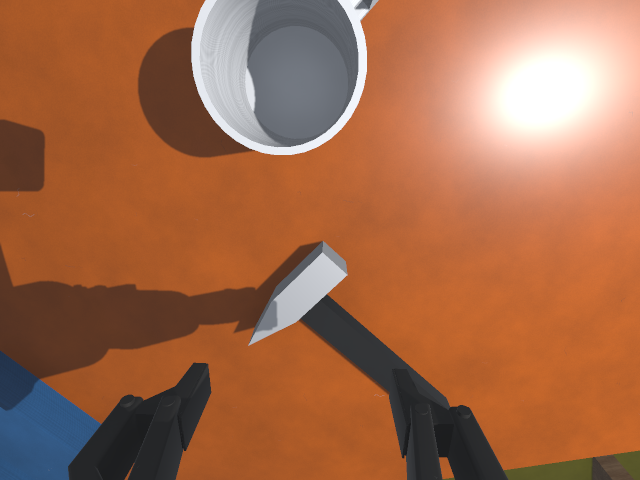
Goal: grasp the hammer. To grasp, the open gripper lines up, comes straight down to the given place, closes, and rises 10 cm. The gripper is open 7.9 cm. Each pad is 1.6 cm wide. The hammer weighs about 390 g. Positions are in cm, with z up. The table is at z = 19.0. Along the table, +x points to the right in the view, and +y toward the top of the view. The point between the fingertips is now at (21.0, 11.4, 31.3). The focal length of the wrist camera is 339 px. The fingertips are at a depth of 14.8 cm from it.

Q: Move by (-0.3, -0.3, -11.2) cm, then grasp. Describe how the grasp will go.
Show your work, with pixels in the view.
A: Open fingertips: (255, 275) and (360, 278)
Their height above the table: 1.1 cm
Way in: clear.
The fingers overlap it by 1.3 cm from their tips.
Width at the pads: 4.3 cm
Once gripped, the pads press on it head-on.
Weight: about 390 g
Center of mass: (308, 298), 1.8 cm horizontally from the middle of where it's gripped
The pads can hold that.
Answer: It's held firmly, and lifts cleanly.
